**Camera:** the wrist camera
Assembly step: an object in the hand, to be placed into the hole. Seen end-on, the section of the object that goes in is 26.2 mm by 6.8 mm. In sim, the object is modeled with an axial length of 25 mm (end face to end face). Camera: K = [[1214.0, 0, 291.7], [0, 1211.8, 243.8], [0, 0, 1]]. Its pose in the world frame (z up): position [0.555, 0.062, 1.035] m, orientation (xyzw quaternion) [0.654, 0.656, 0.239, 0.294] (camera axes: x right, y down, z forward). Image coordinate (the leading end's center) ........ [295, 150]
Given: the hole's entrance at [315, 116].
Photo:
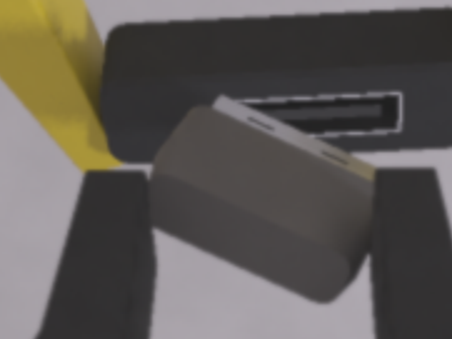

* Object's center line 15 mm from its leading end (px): [266, 200]
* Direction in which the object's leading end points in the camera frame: [0.26, -0.52, 0.82]
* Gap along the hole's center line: 14.1 mm
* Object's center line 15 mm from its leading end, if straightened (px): [300, 220]
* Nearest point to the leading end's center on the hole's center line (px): [320, 175]
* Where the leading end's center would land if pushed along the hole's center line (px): [290, 92]
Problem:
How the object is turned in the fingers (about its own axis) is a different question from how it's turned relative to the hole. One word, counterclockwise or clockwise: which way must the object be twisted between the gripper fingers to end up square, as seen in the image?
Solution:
counterclockwise
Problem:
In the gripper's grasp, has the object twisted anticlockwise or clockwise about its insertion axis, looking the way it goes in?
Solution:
Clockwise
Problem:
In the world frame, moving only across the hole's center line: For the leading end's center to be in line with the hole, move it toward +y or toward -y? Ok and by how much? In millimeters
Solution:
3.7 mm +y
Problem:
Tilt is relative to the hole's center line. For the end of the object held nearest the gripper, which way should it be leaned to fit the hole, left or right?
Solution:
right
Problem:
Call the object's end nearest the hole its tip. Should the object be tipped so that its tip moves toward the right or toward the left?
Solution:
Its tip should move toward the left.
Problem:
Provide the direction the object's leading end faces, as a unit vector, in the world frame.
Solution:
[0.21, 0.19, -0.96]
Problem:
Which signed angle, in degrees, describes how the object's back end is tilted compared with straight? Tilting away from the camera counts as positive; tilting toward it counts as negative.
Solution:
-13.5°
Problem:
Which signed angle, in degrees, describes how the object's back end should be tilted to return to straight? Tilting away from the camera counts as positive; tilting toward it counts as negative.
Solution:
+13.5°
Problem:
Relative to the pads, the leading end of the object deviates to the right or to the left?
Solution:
Right
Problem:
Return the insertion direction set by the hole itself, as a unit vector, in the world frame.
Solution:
[0.00, -0.12, -0.99]
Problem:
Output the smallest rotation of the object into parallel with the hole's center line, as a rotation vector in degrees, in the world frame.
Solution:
[-18, 12, -1]
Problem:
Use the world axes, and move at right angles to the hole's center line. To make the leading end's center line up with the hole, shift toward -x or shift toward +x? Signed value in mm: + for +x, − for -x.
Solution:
5.0
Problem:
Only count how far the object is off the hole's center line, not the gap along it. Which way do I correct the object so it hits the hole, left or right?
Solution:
right
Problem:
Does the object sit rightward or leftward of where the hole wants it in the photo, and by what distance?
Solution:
Leftward, 3.4 mm
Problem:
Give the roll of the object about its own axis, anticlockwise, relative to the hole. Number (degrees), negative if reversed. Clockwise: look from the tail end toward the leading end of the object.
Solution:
-20.2
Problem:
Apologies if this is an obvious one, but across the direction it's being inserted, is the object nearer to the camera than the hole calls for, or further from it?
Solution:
nearer
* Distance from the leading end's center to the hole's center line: 6.2 mm
